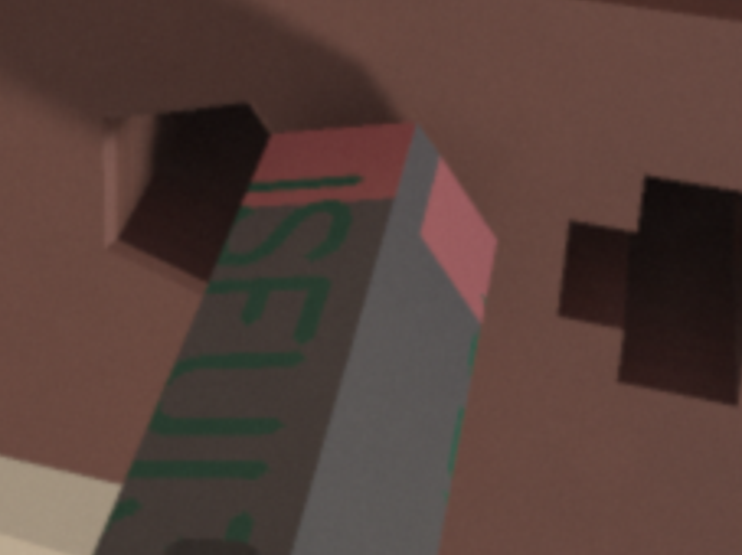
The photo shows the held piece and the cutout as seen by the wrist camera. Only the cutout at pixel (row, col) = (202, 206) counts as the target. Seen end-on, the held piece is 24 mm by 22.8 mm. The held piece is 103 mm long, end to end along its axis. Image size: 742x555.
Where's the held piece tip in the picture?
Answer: (369, 214)
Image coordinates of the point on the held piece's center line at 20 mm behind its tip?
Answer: (326, 353)
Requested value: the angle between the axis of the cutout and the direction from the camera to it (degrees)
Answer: 38
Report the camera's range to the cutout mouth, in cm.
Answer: 17.1 cm
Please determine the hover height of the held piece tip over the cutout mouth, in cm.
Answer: 0.4
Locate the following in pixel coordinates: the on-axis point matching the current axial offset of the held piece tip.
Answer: (196, 222)
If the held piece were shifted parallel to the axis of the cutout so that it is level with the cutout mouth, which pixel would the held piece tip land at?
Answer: (375, 194)
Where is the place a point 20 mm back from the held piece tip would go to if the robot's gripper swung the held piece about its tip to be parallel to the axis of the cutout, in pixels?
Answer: (327, 342)
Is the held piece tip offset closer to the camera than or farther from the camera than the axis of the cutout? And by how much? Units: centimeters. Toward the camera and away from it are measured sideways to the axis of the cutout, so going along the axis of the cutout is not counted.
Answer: 1.0 cm closer
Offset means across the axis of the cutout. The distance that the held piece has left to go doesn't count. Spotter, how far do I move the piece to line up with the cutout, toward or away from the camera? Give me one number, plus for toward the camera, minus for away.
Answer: -10 mm
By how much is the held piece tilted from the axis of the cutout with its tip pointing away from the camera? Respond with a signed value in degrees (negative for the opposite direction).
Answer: -3
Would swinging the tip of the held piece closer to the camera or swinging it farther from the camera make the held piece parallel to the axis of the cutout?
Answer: farther
